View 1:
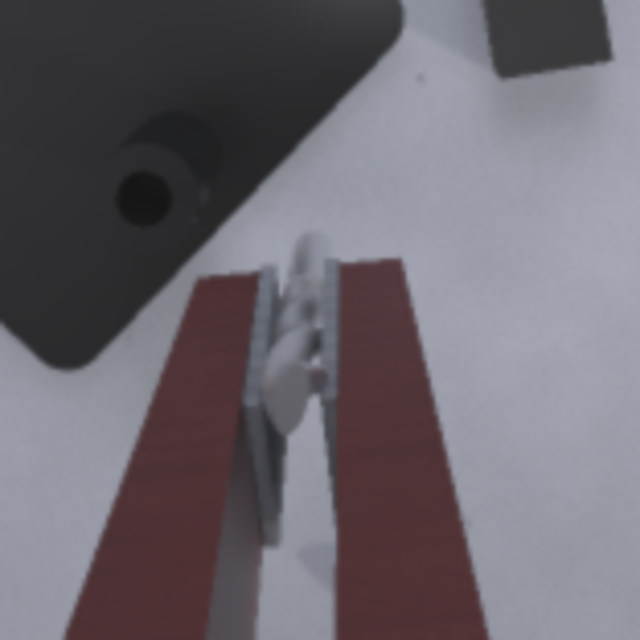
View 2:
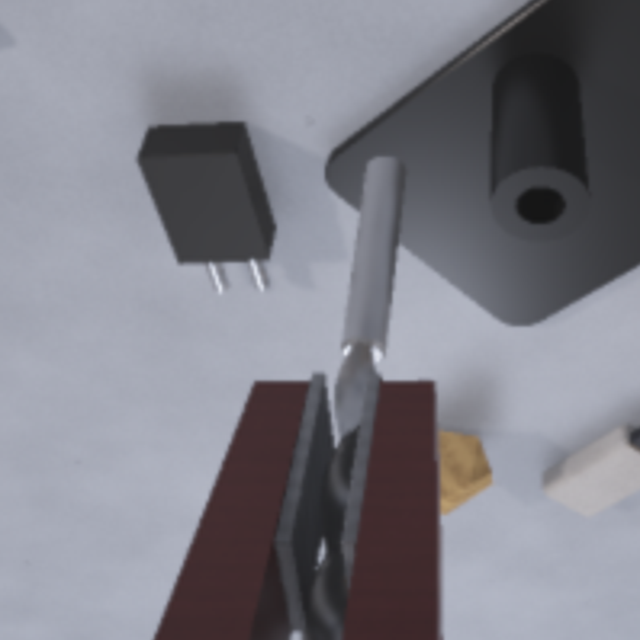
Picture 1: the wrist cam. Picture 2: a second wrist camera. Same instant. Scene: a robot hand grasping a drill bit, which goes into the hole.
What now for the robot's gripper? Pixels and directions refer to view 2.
Swing the drill bit's rear end 5° toward the viewer, pivoting on its leading end. Move the drill bit 22.2 mm to the right and 7.6 mm away from the viewer. Then push it straight in.

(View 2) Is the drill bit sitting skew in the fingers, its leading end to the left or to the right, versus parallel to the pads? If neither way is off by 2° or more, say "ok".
ok
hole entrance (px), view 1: (143, 199)
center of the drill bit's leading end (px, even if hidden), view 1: (313, 252)
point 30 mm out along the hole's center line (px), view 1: (98, 256)
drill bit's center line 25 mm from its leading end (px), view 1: (308, 288)
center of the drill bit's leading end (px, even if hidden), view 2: (386, 167)
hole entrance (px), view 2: (540, 205)
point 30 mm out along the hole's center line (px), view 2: (546, 359)
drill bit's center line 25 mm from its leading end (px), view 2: (368, 306)
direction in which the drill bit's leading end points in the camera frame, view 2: [0.02, -0.79, 0.62]
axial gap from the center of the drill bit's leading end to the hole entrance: 1.8 mm
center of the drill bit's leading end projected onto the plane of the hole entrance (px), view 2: (387, 159)
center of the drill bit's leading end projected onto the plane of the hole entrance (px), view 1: (314, 249)
